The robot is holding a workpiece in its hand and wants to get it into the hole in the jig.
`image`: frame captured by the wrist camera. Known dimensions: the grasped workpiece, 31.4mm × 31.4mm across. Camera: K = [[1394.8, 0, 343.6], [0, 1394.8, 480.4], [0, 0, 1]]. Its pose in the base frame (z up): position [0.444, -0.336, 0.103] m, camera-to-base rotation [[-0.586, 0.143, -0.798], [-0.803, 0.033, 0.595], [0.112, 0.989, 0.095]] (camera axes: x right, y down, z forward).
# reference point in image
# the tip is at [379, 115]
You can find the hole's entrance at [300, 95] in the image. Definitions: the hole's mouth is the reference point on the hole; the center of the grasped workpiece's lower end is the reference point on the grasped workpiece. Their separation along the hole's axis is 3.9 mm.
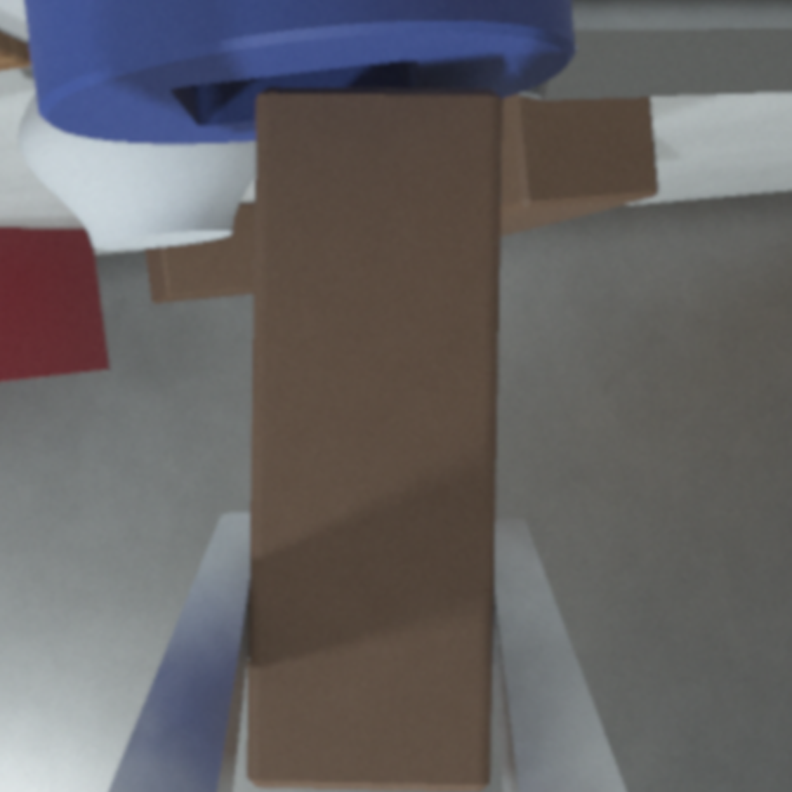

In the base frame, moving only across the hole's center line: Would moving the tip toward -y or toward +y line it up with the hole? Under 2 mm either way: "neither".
+y
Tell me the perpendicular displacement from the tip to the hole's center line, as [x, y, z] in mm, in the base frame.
[5.9, 8.7, 0.0]
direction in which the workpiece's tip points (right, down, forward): [0.02, -1.00, -0.02]
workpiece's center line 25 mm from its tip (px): [376, 298]
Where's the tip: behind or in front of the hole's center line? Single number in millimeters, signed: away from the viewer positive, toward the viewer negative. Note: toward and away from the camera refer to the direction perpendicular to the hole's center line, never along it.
0
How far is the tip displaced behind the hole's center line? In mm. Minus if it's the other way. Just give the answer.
0
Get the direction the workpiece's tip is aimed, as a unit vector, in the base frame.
[-0.14, -0.06, -0.99]
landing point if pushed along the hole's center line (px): [376, 86]
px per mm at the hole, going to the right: 7.3
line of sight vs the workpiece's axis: 77°
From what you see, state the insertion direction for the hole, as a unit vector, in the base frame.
[0.00, 0.00, -1.00]
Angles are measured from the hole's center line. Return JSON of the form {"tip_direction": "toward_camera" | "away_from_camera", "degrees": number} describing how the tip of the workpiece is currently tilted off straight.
{"tip_direction": "away_from_camera", "degrees": 4}
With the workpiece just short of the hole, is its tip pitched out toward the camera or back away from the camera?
Back away from the camera
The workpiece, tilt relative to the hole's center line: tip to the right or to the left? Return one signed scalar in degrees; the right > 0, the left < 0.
7
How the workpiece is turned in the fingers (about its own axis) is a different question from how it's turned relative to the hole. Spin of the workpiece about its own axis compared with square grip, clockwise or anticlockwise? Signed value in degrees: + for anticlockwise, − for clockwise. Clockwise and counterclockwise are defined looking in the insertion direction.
0
